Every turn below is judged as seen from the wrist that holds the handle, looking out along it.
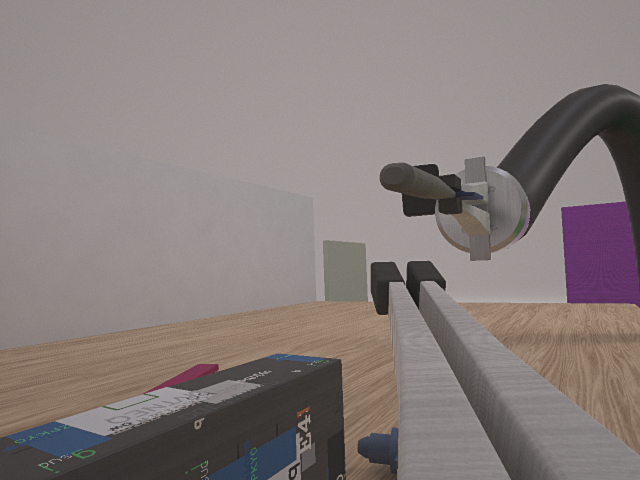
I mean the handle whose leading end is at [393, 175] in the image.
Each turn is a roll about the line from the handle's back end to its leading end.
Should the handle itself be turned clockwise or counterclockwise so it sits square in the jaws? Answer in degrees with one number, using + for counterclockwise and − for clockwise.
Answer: -4
